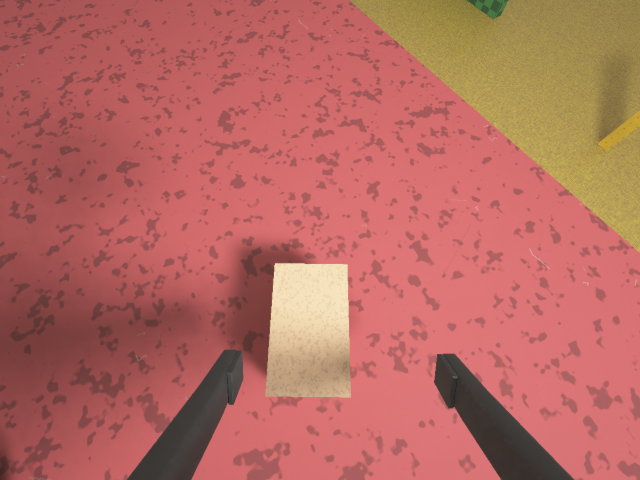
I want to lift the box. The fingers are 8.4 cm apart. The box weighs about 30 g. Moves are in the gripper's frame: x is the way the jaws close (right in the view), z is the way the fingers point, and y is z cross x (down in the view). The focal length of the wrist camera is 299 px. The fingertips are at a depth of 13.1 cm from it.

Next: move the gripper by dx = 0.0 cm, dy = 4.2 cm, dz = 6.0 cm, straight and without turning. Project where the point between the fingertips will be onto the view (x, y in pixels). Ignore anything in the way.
(331, 366)

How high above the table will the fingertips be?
-1.4 cm

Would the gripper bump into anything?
Yes.

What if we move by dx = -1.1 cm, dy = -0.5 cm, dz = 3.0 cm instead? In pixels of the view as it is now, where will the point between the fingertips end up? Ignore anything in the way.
(315, 322)

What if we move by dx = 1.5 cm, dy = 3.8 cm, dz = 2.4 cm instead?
(361, 401)

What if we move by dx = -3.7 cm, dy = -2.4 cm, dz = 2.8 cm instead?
(264, 289)

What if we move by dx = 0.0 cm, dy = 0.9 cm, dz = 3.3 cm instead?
(335, 342)
